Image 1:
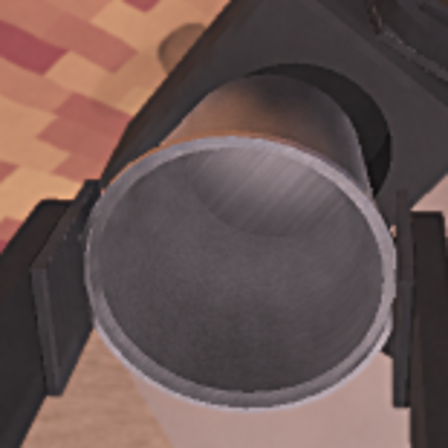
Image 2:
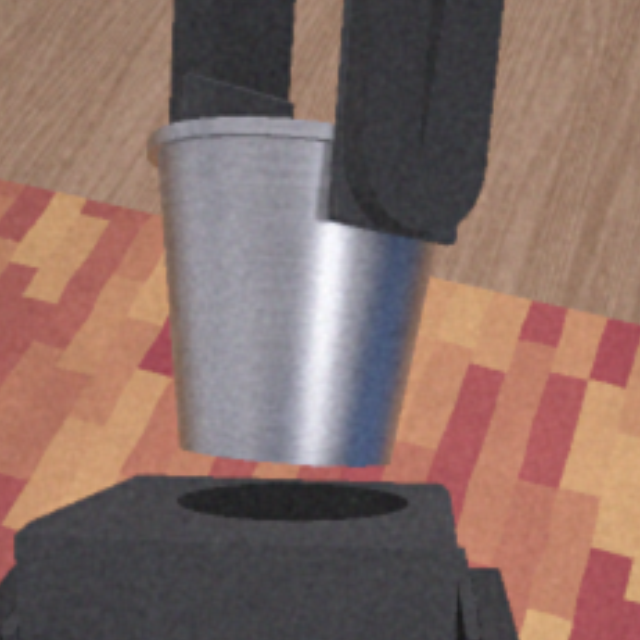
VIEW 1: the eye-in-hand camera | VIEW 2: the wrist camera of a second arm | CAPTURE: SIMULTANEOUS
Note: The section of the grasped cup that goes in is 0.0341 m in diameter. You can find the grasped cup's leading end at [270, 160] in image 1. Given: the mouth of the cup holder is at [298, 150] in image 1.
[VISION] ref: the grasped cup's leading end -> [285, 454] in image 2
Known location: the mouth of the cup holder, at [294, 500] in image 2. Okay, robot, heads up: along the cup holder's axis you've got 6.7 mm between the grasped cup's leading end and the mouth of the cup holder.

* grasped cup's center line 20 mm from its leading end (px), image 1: [258, 208]
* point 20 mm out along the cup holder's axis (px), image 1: [289, 202]
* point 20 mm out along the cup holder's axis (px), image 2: [294, 371]
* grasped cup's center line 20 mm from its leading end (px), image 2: [294, 327]
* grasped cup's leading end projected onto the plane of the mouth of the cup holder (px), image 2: [285, 495]
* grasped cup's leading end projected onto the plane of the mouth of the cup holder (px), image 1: [274, 143]
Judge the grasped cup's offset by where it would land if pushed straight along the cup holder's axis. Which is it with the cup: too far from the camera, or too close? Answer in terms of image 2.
Too far from the camera, 5 mm.
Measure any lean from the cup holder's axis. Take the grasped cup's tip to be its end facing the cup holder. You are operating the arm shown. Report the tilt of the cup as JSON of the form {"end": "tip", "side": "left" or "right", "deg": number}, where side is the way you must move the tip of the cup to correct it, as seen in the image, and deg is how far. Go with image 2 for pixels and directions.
{"end": "tip", "side": "right", "deg": 4}
